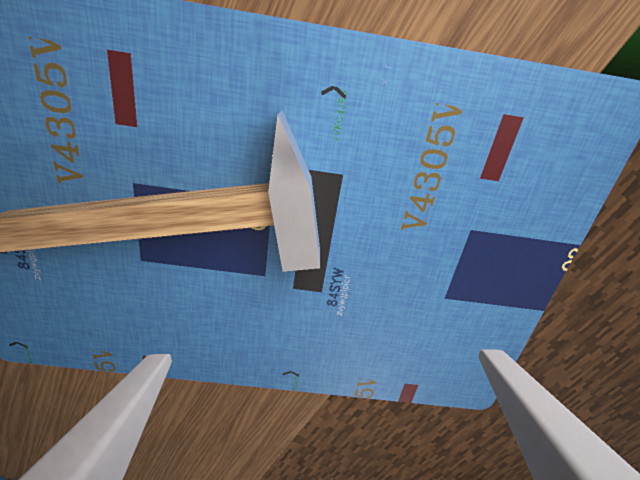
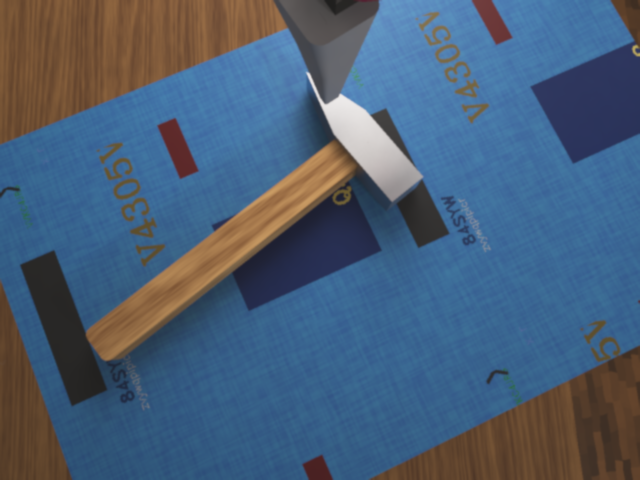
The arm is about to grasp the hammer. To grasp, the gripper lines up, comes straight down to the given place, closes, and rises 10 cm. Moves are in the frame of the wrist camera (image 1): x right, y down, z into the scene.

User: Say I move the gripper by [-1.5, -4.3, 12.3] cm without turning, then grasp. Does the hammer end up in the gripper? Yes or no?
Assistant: Yes

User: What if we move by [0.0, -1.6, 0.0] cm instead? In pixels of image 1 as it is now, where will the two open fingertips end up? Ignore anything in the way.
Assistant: [171, 308] and [478, 304]

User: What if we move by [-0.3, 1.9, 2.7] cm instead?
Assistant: [192, 382] and [438, 379]

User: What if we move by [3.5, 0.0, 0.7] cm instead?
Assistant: [281, 350] and [570, 346]

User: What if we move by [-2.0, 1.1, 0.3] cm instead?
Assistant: [115, 386] and [414, 382]

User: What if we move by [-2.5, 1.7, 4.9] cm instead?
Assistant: [164, 357] and [376, 354]

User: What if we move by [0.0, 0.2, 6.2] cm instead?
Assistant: [225, 318] and [420, 315]

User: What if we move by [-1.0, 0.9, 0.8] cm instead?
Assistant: [151, 376] and [438, 373]
